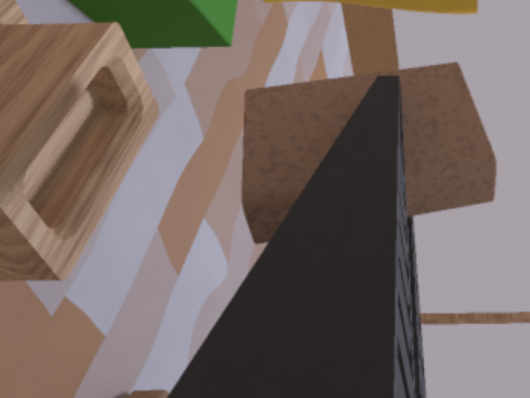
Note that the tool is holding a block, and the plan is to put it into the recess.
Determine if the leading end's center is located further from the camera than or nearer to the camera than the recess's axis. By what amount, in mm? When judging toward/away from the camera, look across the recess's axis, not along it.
2.5 mm further
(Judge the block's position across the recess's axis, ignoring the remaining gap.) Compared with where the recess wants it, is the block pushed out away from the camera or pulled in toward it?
Pushed out
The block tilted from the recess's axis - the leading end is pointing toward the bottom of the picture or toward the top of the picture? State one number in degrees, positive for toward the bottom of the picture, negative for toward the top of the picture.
8
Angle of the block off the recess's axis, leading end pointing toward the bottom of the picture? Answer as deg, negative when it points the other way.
8
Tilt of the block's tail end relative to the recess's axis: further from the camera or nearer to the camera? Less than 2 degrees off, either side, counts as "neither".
Further
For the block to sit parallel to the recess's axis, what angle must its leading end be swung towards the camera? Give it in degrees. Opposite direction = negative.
-12
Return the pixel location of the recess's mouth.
(92, 141)
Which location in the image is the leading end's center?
(249, 162)
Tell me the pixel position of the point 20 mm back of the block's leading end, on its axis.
(358, 145)
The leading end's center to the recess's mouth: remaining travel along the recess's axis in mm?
28.0 mm
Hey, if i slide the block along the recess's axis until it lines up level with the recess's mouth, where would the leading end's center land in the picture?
(100, 164)
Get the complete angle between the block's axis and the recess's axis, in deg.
14
